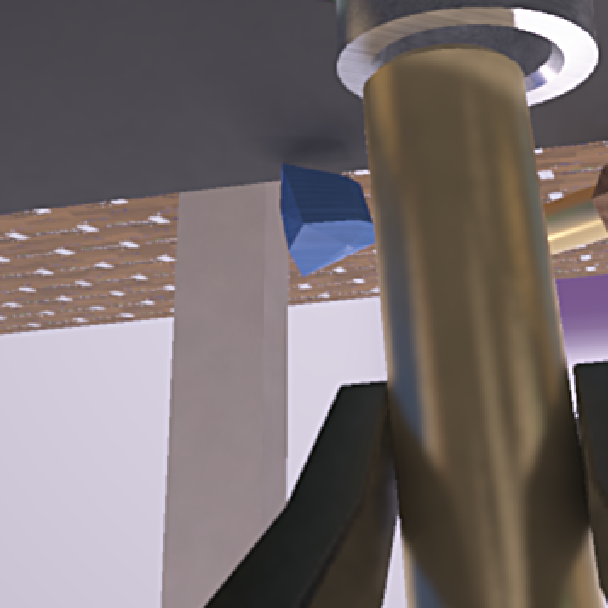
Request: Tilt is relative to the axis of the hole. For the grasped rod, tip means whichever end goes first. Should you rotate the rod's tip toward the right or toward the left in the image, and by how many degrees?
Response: Toward the right, 4°
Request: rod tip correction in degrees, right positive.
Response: 4
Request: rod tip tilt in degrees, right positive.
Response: -4
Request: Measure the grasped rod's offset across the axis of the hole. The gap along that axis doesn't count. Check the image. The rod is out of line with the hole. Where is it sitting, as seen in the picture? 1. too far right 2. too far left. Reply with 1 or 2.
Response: 2
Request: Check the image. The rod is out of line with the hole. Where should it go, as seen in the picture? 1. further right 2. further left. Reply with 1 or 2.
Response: 1
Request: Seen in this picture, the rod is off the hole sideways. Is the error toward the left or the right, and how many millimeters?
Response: Toward the left, 4.4 mm
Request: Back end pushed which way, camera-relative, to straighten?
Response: Away from the camera.
